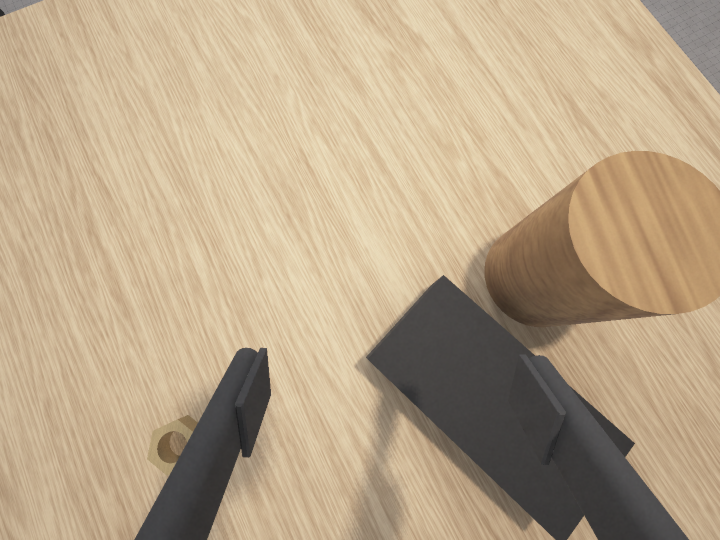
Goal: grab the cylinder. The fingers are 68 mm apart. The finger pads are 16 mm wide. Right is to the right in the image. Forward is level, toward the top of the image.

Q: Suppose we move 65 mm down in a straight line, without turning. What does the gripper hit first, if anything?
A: Nothing
